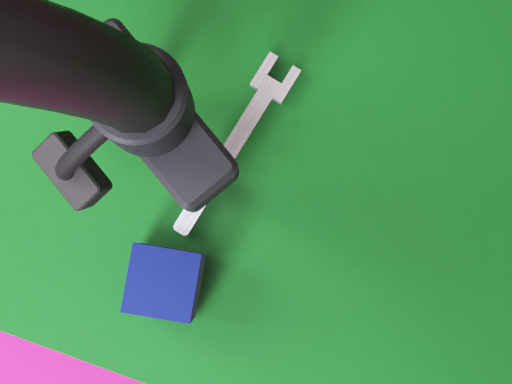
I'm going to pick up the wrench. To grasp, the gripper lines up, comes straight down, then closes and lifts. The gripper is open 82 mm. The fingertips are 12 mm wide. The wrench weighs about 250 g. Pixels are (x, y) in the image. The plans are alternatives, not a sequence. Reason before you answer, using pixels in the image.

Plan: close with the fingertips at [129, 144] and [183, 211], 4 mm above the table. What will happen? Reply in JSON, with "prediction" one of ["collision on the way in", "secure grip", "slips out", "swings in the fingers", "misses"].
Way in: a finger hits the wrench at [179, 216].
Answer: {"prediction": "collision on the way in"}

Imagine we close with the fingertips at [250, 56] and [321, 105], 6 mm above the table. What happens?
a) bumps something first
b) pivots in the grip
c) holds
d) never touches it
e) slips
Way in: clear.
The fingers overlap it by 3 mm from their tips.
Width at the pads: 34 mm
Once gripped, the pads press on it head-on.
Weight: about 250 g
Center of mass: [237, 138], 70 mm horizontally from the middle of where it's gripped
The pads can hold that.
Answer: c

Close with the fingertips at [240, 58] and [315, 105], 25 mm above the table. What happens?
Way in: clear.
Between the pads: nothing. They close 16 mm short of it.
Answer: The fingers miss it, and close on air.

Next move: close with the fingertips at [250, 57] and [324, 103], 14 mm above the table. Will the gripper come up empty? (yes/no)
Way in: clear.
Between the pads: nothing. They close 4 mm short of it.
Answer: yes

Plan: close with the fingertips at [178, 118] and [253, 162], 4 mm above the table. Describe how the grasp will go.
Way in: clear.
The fingers overlap it by 5 mm from their tips.
Width at the pads: 16 mm
Once gripped, the pads press on it about 5° from head-on.
Weight: about 250 g
Center of mass: [237, 138], 11 mm horizontally from the middle of where it's gripped
The pads can hold that.
Answer: It's held firmly, and lifts cleanly.
